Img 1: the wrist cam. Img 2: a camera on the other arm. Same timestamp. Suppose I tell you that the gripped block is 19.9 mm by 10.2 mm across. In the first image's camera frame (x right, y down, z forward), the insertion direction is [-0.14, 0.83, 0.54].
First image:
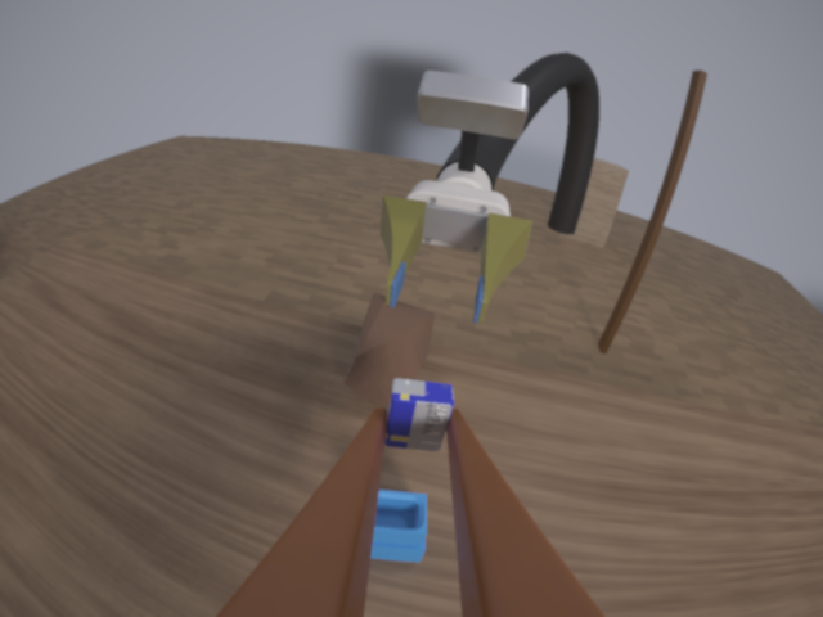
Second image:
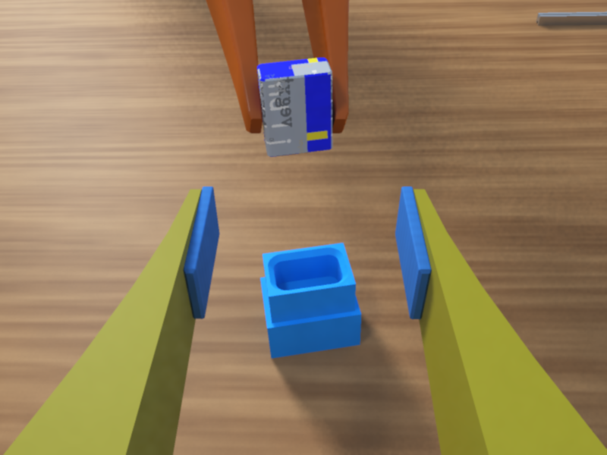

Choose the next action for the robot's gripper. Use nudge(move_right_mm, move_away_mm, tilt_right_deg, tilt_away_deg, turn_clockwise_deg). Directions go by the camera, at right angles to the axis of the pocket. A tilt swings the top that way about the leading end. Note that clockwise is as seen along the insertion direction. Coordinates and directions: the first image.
nudge(-0.9, -1.5, 0, 0, 0)
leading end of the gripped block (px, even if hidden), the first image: x=412, y=438
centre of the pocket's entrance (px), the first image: x=393, y=510
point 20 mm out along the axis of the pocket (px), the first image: x=398, y=490
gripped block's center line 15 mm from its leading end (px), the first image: x=418, y=412
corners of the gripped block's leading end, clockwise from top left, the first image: x=387, y=426, x=437, y=431, x=438, y=451, x=385, y=446
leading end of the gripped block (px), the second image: x=298, y=145
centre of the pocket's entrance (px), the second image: x=307, y=268
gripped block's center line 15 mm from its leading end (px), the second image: x=295, y=101
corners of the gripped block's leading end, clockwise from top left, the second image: x=265, y=140, x=326, y=133, x=331, y=149, x=269, y=157
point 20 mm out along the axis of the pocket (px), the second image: x=305, y=228
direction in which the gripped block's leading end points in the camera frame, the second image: [0.04, 0.74, 0.67]
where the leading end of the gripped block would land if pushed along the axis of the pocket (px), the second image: x=305, y=271
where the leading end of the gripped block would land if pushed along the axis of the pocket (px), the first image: x=395, y=508
